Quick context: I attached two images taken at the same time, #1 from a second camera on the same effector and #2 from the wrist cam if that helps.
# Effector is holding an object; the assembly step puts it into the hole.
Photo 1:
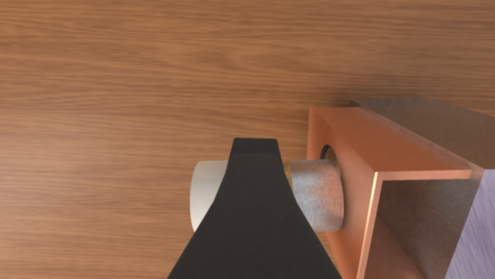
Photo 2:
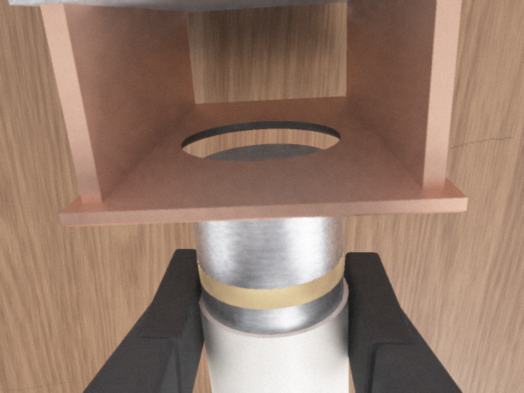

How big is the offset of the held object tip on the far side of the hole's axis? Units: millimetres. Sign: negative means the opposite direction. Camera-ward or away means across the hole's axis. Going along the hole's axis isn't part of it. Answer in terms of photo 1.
-7.1
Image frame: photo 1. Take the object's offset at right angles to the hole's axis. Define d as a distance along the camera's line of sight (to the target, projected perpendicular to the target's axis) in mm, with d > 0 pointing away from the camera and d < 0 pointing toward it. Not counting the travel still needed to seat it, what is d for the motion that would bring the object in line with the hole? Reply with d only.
7.1
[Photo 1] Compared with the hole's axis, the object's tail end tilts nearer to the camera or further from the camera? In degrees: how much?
Further, 1°
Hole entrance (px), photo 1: x=328, y=181
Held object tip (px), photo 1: x=332, y=194
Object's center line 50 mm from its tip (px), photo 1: x=222, y=196
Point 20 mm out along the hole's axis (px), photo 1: x=286, y=182
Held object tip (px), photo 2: x=263, y=164
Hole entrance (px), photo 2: x=261, y=148
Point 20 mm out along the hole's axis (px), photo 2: x=266, y=230
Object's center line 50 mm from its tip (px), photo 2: x=278, y=360
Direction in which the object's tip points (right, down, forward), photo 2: [-0.07, -0.92, -0.38]
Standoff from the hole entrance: 0.9 mm
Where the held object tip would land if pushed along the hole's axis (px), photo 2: x=263, y=159
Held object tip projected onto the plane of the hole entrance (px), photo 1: x=334, y=194
